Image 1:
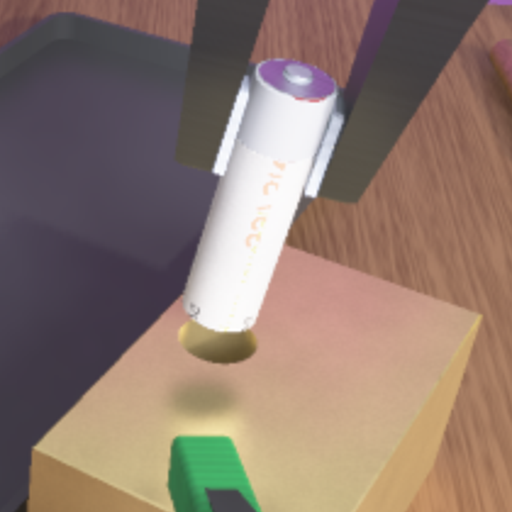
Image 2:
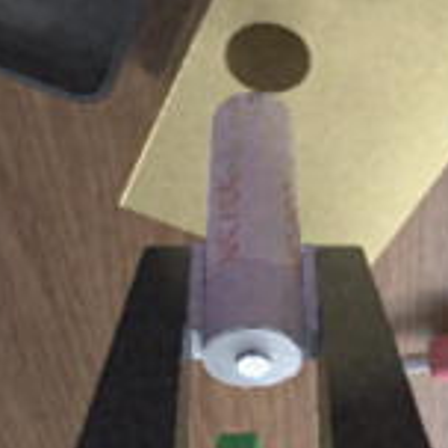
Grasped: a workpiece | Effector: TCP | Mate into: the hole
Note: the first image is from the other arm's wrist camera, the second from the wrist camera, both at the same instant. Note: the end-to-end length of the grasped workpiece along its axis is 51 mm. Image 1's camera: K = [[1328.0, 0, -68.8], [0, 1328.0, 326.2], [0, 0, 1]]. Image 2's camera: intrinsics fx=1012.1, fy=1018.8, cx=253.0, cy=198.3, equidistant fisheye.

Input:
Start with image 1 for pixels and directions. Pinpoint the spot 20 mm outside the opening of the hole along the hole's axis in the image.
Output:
[232, 256]
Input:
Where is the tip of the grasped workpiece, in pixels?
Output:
[218, 309]
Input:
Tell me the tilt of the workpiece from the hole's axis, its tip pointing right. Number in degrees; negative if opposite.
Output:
-7
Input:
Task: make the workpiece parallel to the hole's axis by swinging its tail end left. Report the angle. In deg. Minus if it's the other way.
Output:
7
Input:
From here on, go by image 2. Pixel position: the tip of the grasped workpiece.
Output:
[253, 123]
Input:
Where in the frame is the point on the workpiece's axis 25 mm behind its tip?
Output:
[253, 227]
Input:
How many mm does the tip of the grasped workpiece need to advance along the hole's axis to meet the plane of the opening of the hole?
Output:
11.3 mm
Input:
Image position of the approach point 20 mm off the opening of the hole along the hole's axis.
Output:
[253, 131]
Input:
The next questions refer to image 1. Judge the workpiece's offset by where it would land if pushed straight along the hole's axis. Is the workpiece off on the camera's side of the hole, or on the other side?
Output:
the camera's side
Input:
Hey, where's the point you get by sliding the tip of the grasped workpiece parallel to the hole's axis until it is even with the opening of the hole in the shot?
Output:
[210, 355]
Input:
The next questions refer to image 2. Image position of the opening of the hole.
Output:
[267, 58]
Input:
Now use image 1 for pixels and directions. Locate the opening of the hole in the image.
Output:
[218, 339]
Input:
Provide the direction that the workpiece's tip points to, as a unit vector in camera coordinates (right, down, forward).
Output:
[-0.13, 0.77, 0.63]
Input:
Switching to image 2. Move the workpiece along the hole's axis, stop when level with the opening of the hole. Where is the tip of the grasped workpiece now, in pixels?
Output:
[261, 83]
